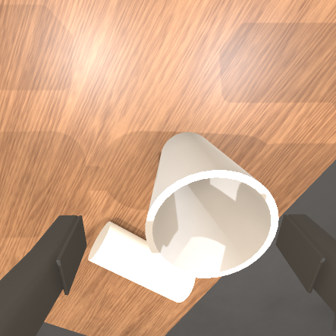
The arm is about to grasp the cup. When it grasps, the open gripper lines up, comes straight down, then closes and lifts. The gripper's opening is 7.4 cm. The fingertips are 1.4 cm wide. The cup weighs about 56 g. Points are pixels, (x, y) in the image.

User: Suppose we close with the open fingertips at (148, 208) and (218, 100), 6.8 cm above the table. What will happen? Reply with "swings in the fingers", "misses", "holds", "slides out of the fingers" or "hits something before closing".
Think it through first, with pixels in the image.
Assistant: Way in: a finger hits the cup at (155, 248).
Answer: hits something before closing
